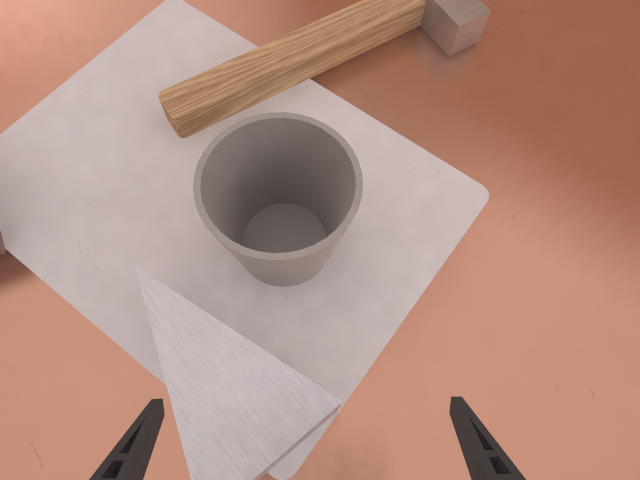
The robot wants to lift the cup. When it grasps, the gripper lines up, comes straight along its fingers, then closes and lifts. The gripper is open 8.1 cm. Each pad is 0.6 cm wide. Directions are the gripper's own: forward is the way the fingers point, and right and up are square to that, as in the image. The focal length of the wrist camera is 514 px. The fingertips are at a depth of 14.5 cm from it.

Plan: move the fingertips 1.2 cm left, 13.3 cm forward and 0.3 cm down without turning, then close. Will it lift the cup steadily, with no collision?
Yes.
